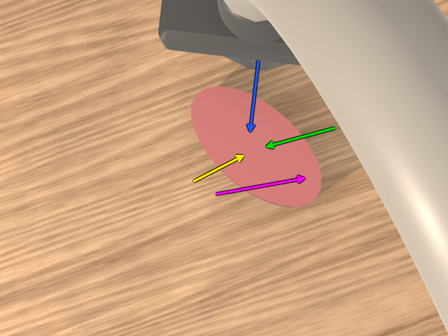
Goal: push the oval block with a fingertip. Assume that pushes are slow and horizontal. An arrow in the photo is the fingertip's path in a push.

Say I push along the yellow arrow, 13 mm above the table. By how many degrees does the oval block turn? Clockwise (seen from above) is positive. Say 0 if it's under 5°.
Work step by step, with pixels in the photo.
The push goes from (194, 181) to (242, 155).
In the photo, it goes mostly right.
The center of mass is at (256, 148).
The push's line passes through the center of mass.
Pushing right, through the center of mass, slides it with almost no turn.
Answer: 0
